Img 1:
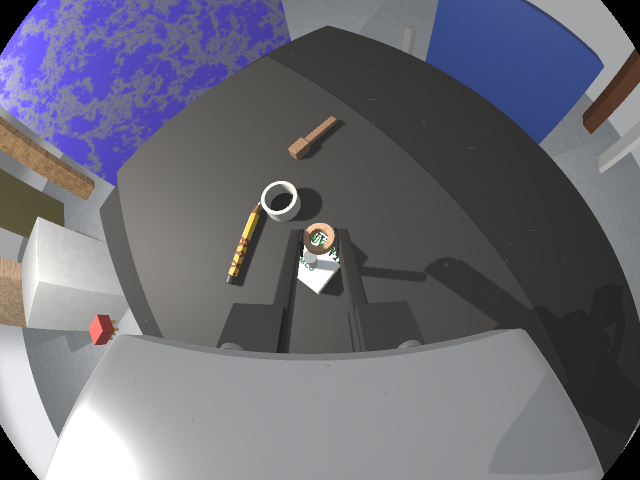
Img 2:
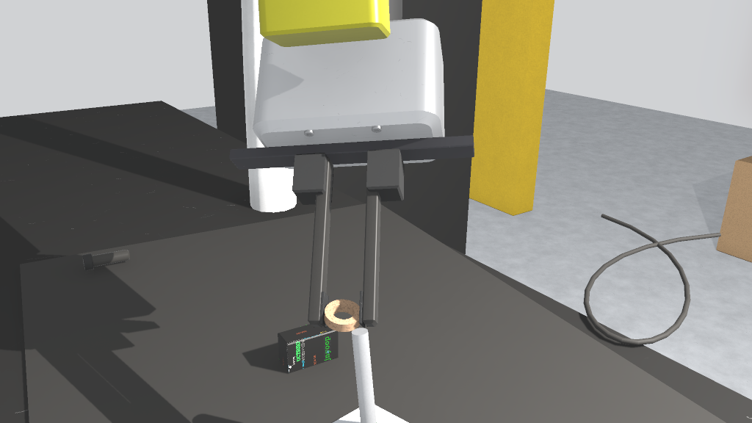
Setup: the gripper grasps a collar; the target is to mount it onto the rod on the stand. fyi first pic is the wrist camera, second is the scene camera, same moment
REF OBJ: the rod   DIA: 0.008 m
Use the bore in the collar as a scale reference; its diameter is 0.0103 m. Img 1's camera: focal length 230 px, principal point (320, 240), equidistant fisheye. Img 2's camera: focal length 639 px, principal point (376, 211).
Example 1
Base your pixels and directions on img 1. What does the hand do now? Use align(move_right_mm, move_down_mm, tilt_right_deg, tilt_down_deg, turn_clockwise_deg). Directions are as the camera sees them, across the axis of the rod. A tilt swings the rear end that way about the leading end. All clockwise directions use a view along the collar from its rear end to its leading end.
align(-5.8, 7.6, 12, 16, 0)
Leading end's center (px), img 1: (320, 240)
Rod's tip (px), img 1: (310, 256)
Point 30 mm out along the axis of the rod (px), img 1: (307, 249)
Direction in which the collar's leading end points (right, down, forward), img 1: [0.21, 0.44, 0.87]
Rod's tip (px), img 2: (359, 331)
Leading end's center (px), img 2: (342, 319)
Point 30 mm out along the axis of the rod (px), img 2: (354, 273)
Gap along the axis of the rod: 10 mm
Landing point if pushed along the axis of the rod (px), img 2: (344, 338)
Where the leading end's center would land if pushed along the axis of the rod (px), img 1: (320, 243)
